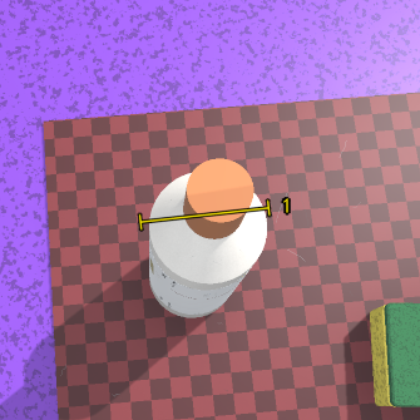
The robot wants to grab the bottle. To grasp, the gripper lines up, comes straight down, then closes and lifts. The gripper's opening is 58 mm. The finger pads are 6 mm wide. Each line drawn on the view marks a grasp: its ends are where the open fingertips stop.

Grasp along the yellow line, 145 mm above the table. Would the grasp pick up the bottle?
Yes.
